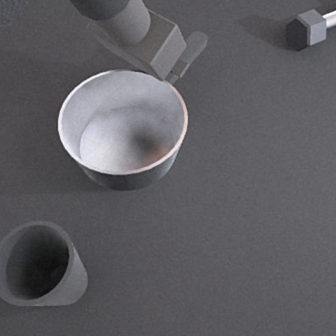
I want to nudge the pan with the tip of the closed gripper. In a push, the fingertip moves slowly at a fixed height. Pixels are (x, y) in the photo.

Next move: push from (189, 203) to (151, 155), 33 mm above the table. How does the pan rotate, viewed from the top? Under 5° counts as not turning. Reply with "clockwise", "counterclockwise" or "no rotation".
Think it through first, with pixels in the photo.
In the photo, it goes mostly up.
The center of mass is at (128, 131).
The push's line passes through the center of mass.
Pushing up, through the center of mass, slides it with almost no turn.
Answer: no rotation
